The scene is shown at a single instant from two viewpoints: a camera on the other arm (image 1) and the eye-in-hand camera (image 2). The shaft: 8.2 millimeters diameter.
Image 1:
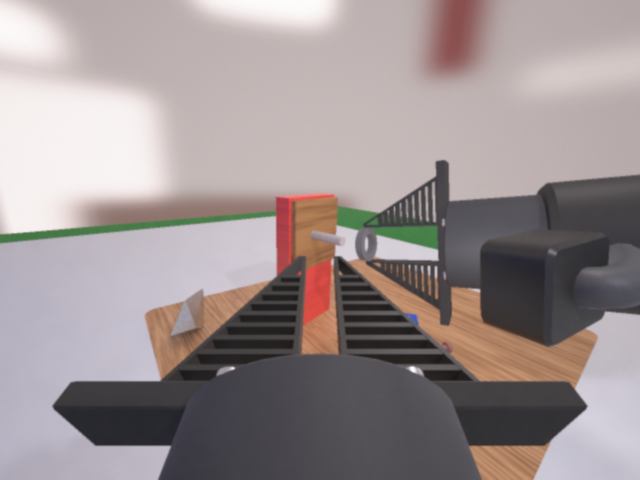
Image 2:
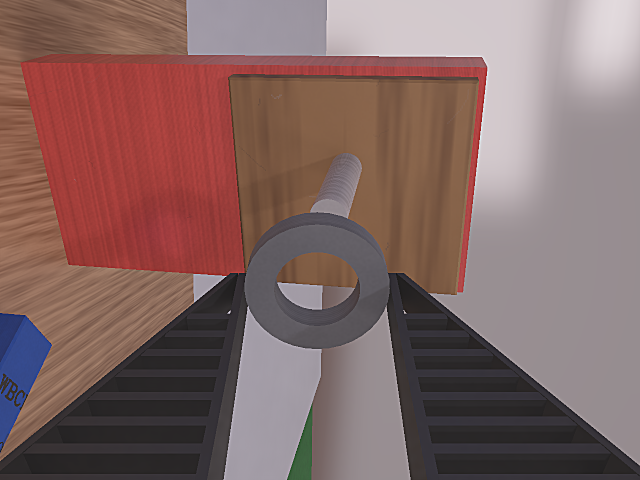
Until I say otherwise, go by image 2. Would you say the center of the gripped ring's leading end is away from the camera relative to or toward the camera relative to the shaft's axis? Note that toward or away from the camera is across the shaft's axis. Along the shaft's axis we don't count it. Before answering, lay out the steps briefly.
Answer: Image 2: leading end at (317,275), shaft at (328,216)
Image 1: leading end at (363,243), shaft at (342,241)
Let g be the gap along the axis, d the offset away from image 2's camera, and s the offset to the right in image 2
s ≈ 1.8 mm
In image 2 it looks 11.5 mm out along the axis: 0.43 g + 0.9 d - 0.01 s = 11.5
In image 1 it looks 16.7 mm out along the axis: 0.85 g + 0.52 d + 0.01 s = 16.7
Solving: g = 16.7 mm, d = 4.8 mm
Answer: Away
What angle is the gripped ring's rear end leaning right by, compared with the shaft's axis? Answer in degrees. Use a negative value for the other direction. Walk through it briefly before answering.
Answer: Leading end at (317,275)
10 mm back along its center line: (317,303)
If it were straight, that would be at (307,302)
The difference has a component of 8.8 px right
At about 5.54 px/mm, that's 8.8 / 5.54 = 1.6 mm
Its rear end leans asin(1.6 / 10) = 9° that way, so its leading end points left
Answer: +9
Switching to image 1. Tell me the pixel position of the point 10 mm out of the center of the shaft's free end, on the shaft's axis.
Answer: (353,243)
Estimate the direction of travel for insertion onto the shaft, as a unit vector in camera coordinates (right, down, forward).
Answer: [-0.79, -0.18, 0.59]
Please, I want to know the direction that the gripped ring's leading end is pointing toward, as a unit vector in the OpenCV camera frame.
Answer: [-0.78, -0.02, 0.62]
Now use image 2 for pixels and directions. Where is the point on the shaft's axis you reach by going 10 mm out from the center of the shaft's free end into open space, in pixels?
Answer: (321,236)
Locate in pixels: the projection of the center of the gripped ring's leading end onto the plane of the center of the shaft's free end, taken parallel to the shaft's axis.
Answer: (329,238)
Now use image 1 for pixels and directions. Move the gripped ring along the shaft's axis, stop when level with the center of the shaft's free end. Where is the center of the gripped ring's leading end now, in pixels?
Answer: (346,240)
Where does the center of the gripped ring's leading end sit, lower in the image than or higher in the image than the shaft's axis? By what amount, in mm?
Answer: Higher, 1.7 mm
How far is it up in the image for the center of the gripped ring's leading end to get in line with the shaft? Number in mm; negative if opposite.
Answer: -1.7
